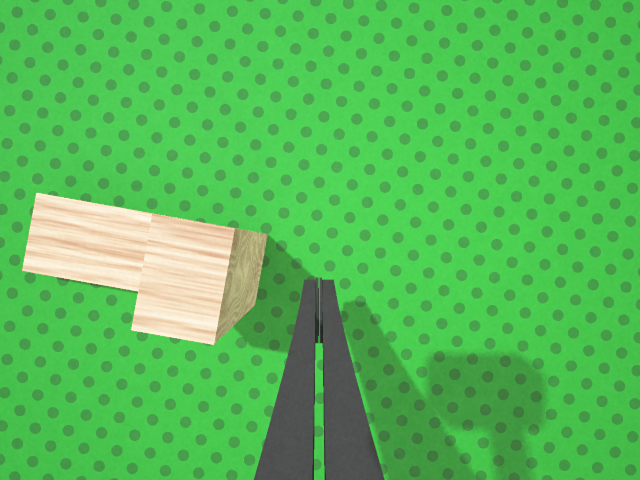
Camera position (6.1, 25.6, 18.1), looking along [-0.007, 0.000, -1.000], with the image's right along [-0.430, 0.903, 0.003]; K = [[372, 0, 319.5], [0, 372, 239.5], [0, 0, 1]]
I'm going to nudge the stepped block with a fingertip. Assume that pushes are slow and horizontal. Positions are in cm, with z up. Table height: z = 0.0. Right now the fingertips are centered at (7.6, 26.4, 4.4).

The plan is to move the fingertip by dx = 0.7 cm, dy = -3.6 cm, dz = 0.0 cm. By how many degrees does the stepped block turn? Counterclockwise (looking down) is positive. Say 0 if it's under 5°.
0

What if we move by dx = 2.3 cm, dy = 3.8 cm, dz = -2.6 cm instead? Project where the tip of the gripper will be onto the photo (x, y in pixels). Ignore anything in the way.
(375, 365)

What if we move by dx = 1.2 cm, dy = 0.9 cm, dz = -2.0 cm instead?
(327, 317)
